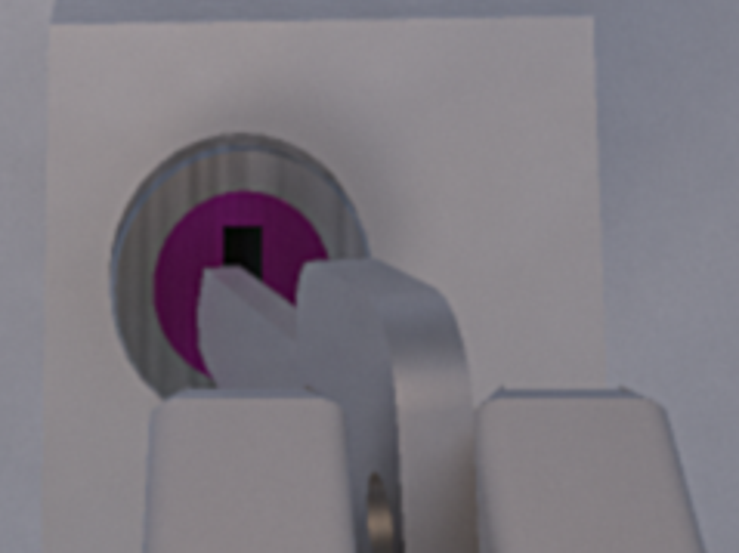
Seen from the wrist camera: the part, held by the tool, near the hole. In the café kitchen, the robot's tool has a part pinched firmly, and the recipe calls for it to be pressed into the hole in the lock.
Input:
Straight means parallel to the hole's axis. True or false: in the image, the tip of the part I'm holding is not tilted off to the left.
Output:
False

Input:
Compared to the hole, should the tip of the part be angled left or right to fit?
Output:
Right.

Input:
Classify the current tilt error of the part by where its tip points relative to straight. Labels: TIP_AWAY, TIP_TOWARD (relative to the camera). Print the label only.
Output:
TIP_AWAY

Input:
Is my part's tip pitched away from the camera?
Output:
Yes.

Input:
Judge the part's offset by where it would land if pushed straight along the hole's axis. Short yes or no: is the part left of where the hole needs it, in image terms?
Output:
Yes

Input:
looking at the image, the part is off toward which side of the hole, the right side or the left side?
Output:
the left side

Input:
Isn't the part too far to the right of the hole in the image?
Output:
No

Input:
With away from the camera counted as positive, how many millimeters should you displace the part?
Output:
1 mm

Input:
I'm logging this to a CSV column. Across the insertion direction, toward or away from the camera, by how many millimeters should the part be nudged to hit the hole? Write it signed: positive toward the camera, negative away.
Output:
-1
